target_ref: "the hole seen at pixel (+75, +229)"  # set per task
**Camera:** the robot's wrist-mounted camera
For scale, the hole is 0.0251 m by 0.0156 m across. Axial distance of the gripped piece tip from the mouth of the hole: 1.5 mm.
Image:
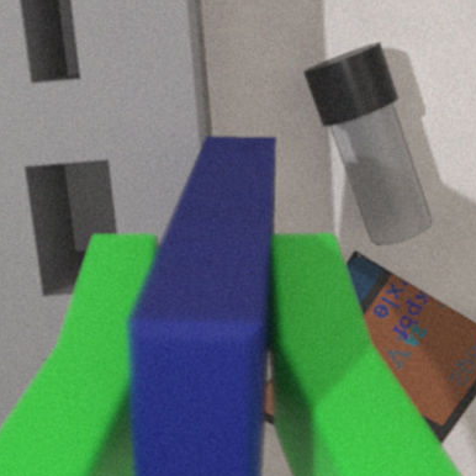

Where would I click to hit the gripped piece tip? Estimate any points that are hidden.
[241, 194]
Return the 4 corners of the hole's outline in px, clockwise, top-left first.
[24, 166], [108, 159], [123, 290], [42, 296]
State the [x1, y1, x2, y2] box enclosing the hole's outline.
[24, 159, 123, 296]
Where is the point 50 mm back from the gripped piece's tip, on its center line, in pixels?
[220, 301]
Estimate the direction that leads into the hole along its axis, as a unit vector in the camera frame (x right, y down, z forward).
[-0.01, -0.25, 0.97]
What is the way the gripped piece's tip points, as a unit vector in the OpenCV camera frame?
[0.06, -0.35, 0.93]
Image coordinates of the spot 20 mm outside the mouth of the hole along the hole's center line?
[54, 255]
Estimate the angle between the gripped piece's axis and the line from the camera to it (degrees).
16 deg
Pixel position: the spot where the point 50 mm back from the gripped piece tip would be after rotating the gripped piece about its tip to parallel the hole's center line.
[247, 262]
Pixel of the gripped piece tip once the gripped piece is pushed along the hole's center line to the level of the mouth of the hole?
[241, 192]
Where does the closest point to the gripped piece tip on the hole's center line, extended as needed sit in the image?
[73, 231]
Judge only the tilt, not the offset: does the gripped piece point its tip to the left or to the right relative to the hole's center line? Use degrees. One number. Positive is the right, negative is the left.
4
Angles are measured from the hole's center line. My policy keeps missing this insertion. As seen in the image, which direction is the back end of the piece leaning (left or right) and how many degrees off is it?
Left, 4 degrees
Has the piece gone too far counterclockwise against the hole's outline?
No
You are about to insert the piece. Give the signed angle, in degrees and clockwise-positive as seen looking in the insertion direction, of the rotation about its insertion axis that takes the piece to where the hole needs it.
-5°
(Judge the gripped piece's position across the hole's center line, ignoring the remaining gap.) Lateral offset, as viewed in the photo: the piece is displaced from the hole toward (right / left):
Right
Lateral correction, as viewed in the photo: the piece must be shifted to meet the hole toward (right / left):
Left
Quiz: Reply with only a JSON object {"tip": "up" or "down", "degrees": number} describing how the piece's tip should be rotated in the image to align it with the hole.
{"tip": "down", "degrees": 6}
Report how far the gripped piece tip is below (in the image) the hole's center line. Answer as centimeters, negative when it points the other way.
-0.69
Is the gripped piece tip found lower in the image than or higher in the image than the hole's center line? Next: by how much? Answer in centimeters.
higher, 0.69 cm
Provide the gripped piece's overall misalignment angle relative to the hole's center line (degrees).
7 deg
